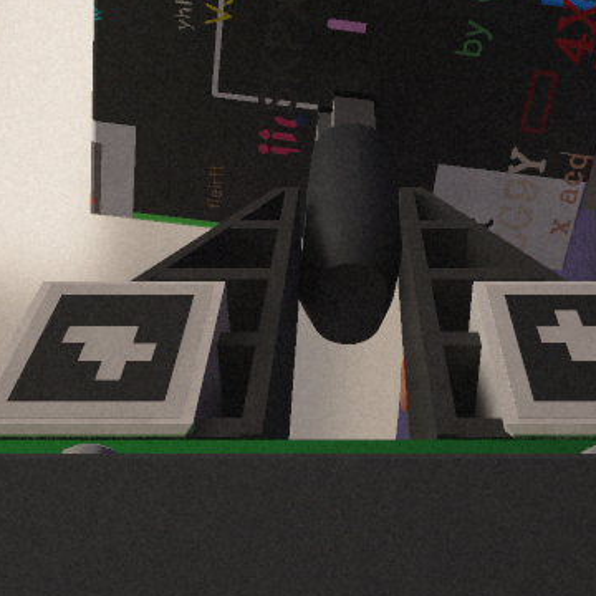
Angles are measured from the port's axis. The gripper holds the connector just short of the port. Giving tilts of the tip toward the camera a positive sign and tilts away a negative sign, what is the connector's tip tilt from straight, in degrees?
+6°
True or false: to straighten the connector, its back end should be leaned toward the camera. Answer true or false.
true
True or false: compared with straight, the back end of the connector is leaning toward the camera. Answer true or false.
false
